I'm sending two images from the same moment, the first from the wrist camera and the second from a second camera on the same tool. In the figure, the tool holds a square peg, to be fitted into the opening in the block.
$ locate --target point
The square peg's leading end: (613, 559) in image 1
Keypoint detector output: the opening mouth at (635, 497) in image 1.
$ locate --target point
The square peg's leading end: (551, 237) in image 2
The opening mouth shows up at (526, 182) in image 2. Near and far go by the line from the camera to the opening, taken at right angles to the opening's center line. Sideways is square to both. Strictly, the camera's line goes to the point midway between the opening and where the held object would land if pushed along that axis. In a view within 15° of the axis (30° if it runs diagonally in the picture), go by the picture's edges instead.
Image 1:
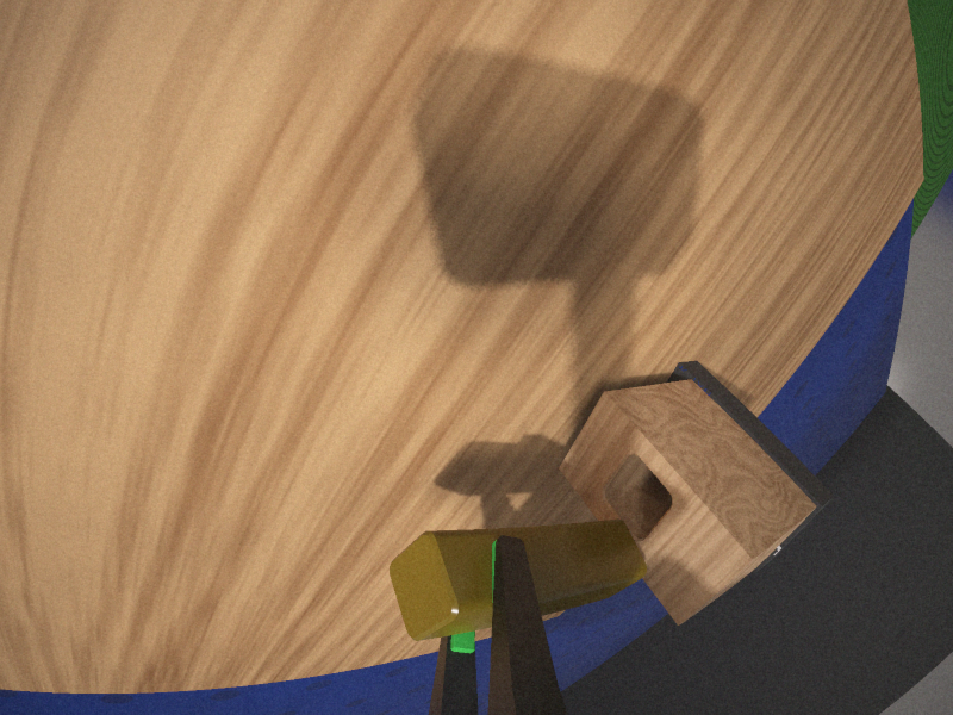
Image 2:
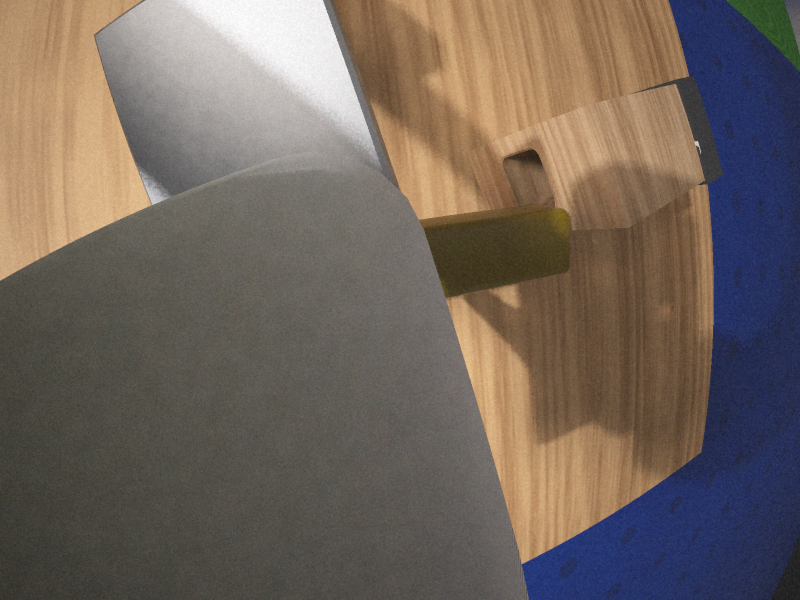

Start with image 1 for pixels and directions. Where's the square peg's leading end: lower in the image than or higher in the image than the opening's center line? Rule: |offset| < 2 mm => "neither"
Lower

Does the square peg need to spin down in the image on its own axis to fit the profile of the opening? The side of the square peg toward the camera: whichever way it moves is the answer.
No

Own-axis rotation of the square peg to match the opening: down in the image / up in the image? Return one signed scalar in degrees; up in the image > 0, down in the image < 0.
9

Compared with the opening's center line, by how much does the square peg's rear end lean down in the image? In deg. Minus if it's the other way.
-8

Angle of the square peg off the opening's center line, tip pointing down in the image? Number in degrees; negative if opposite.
8

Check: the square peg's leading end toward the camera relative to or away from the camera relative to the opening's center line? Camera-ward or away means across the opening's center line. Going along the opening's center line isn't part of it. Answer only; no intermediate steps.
Away

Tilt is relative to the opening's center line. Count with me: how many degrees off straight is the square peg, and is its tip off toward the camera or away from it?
12 degrees, away from the camera.

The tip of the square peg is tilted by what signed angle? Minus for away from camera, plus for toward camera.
-12°
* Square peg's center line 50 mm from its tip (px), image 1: (471, 582)
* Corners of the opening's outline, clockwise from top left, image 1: (631, 450), (674, 500), (638, 543), (600, 494)
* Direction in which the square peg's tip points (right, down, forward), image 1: [0.75, 0.18, 0.63]
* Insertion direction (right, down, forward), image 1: [0.82, -0.05, 0.56]
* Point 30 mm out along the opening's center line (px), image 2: (444, 217)
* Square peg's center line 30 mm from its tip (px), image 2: (457, 253)
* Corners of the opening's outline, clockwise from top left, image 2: (499, 159), (534, 148), (556, 208), (518, 213)
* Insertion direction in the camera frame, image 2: [0.85, -0.43, 0.29]
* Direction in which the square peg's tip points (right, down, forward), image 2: [0.94, -0.20, 0.28]
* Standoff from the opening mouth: 4.0 mm
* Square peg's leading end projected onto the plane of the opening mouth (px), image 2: (560, 232)
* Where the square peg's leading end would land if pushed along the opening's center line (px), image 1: (622, 554)
